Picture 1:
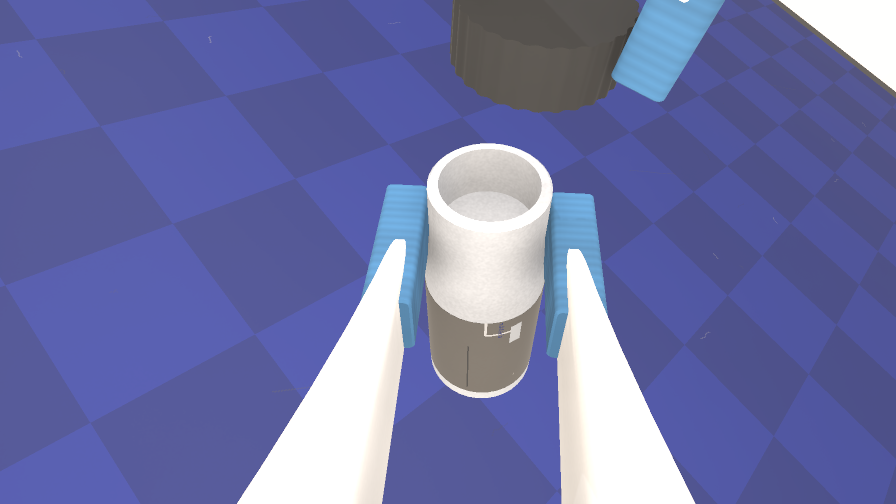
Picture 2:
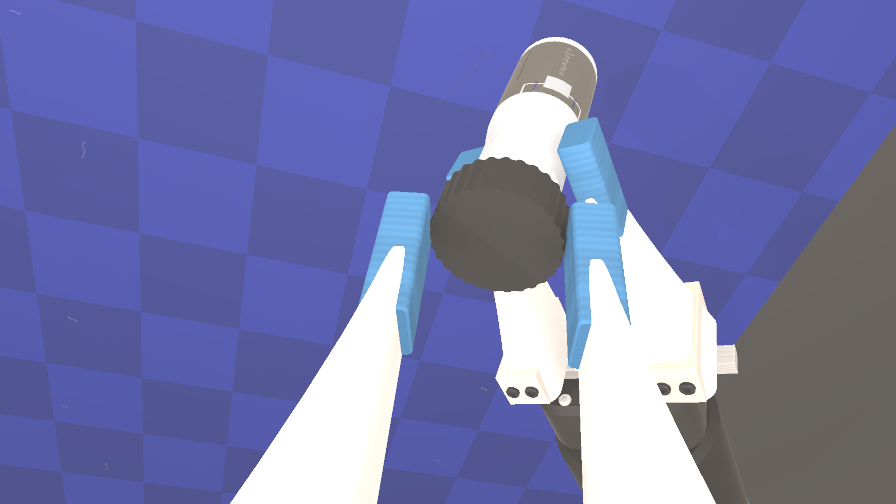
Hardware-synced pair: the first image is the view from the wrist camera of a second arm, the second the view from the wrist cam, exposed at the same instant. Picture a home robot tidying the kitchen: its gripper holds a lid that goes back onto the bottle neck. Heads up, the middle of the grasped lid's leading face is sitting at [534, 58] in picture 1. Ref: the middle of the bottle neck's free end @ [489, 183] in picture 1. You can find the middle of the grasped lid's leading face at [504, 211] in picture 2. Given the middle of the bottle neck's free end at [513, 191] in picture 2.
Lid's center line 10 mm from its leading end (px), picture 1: [543, 11]
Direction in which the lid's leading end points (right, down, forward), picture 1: [-0.05, 0.62, 0.78]
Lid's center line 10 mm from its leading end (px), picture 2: [497, 236]
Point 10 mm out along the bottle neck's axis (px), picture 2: [506, 211]
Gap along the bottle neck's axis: 25 mm
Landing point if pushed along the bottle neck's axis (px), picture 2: [523, 158]
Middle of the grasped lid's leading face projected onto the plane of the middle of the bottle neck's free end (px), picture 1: [523, 153]
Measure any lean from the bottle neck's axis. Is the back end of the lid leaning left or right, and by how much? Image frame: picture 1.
Right, 4°
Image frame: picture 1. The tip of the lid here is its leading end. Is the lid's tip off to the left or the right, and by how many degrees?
The left, 4°
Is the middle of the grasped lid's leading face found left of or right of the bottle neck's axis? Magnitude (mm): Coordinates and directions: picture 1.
Right, 7 mm
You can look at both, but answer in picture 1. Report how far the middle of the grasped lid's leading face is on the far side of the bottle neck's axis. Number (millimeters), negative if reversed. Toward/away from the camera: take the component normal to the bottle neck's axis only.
10
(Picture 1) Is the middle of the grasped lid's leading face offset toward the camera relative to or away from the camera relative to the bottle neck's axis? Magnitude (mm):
Away, 10 mm
